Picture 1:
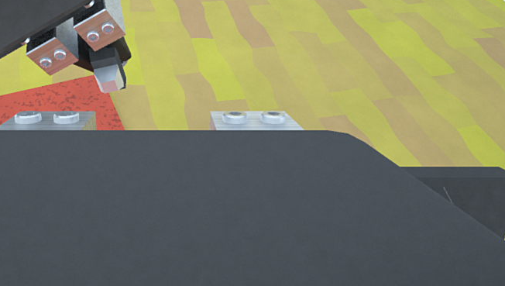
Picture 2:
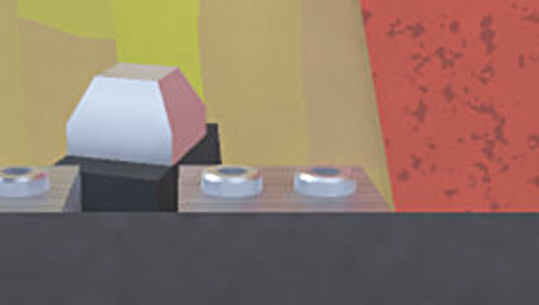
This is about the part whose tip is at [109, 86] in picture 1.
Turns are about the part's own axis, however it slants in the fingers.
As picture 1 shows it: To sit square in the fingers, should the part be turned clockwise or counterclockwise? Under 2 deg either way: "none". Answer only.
counterclockwise
